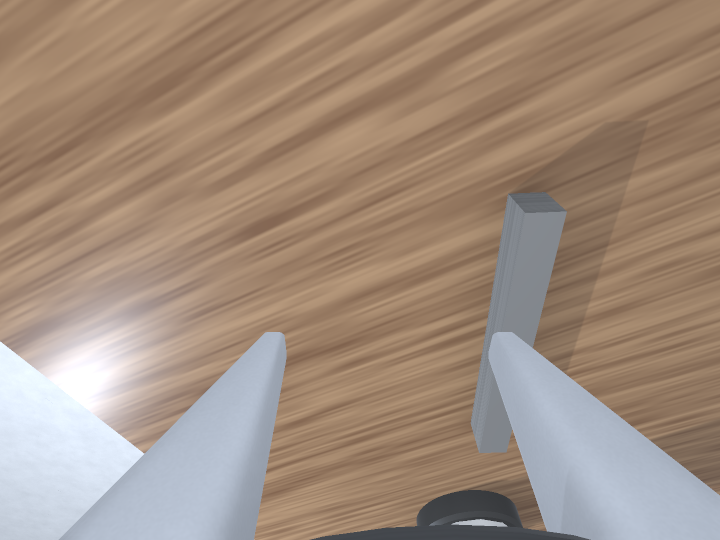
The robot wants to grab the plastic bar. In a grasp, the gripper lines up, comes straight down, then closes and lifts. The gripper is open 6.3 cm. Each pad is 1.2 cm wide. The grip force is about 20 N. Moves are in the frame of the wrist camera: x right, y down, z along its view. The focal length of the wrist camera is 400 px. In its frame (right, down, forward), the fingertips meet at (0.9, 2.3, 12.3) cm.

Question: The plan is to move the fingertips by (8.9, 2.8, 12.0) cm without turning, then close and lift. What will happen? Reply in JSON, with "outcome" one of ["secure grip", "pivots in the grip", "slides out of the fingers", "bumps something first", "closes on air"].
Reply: {"outcome": "secure grip"}
